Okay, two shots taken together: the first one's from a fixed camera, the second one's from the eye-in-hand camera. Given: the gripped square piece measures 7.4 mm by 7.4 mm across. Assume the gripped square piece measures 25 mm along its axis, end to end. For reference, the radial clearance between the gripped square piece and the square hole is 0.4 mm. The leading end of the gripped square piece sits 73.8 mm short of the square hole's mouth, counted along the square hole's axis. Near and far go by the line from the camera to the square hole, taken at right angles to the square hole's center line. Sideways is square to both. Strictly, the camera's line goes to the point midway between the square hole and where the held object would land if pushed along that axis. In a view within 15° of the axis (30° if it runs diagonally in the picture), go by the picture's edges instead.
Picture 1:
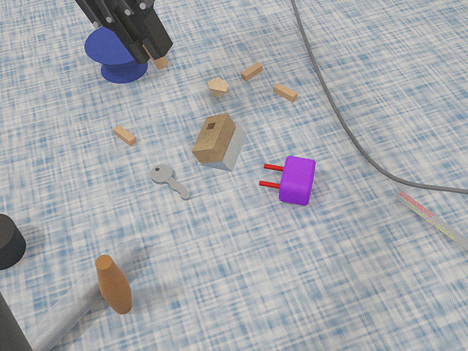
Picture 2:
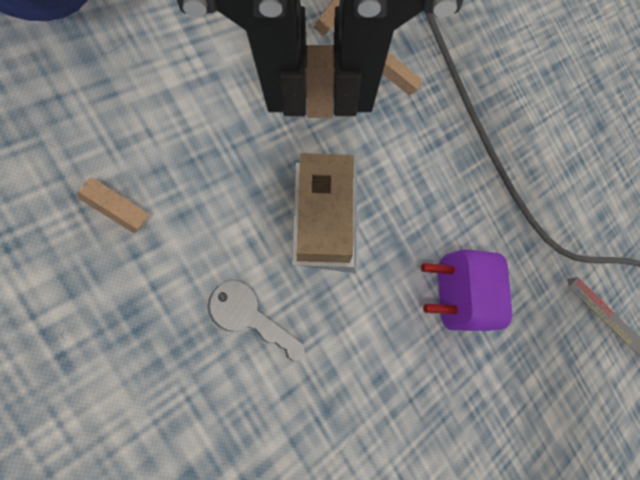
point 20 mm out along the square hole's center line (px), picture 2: [323, 166]
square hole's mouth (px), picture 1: [210, 125]

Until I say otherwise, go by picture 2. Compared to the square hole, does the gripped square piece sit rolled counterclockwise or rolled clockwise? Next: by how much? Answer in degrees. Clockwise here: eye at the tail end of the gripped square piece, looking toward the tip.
counterclockwise, 1 degree
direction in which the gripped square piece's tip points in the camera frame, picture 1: [0.46, 0.70, 0.55]

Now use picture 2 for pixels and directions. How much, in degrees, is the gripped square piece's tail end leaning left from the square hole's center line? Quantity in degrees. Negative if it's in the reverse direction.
+3
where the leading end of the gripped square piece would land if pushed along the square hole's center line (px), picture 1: [206, 128]
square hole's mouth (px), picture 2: [321, 184]
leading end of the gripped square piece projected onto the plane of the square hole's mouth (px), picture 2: [313, 190]

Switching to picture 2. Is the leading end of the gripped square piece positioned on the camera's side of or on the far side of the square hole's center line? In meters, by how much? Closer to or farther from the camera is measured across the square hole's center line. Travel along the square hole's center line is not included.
camera's side, 0.0033 m

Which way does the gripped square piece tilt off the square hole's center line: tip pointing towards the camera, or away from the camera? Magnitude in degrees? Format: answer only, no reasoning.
towards, 5 degrees

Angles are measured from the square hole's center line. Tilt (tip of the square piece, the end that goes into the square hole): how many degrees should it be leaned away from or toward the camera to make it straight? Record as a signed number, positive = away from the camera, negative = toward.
5°
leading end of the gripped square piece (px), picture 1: [163, 66]
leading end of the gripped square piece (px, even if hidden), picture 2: [320, 108]
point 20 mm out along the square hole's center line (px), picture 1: [199, 110]
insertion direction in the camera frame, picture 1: [0.45, 0.64, 0.62]
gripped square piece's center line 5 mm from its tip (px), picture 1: [160, 61]
